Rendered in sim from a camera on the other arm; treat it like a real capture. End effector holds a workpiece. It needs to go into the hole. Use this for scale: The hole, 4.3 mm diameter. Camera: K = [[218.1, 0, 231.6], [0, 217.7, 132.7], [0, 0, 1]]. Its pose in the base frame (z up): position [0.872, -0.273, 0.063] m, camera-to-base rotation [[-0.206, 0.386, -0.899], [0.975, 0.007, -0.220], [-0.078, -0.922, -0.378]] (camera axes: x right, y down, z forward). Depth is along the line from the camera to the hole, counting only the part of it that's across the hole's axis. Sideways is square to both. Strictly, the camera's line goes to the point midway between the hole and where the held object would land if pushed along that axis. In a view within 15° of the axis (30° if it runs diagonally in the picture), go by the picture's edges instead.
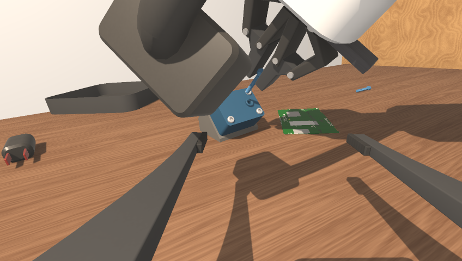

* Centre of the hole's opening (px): [249, 101]
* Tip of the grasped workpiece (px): [247, 92]
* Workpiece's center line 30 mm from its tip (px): [261, 72]
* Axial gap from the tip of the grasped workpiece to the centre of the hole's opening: 8.6 mm
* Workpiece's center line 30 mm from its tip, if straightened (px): [261, 71]
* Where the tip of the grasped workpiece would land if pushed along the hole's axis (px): [243, 97]
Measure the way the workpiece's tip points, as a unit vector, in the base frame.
[-0.54, -0.52, -0.66]
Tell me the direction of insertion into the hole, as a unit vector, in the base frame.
[-0.50, -0.53, -0.69]
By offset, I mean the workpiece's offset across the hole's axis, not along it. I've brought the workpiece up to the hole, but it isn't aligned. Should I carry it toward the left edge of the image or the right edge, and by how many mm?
The right edge, 8.1 mm
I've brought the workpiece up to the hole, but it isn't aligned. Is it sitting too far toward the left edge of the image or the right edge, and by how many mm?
The left edge, 8.1 mm
